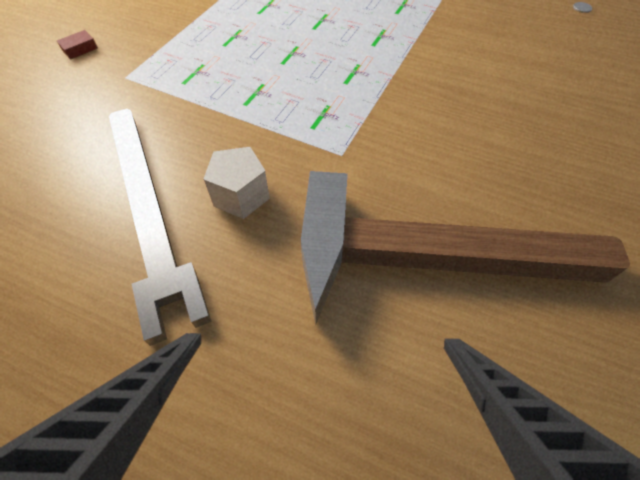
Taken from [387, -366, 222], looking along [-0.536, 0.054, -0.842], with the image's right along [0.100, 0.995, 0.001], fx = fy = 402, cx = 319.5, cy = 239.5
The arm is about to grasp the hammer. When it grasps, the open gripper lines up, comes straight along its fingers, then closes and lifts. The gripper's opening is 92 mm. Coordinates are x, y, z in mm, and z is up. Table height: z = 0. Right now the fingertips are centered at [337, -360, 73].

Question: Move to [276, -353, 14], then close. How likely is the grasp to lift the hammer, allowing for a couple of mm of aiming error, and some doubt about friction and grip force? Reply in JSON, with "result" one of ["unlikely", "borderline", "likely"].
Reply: {"result": "borderline"}
